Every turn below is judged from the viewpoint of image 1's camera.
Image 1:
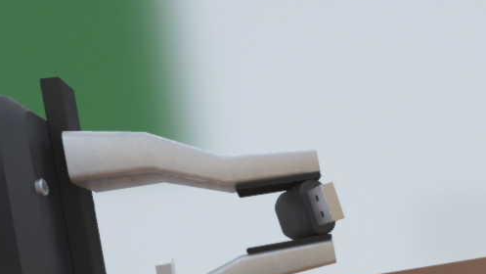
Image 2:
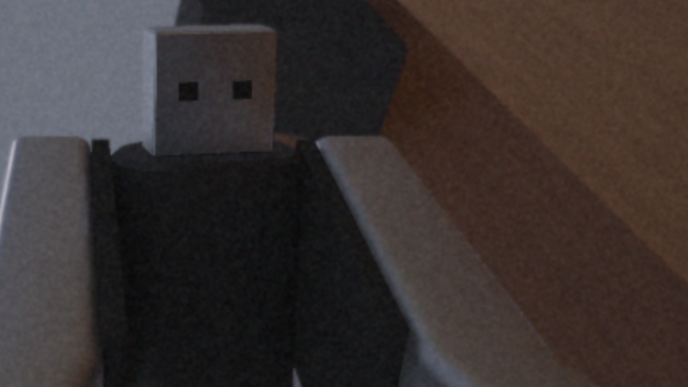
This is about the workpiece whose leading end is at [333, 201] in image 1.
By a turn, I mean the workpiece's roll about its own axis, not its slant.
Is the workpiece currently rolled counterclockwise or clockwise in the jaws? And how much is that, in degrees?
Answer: counterclockwise, 9°
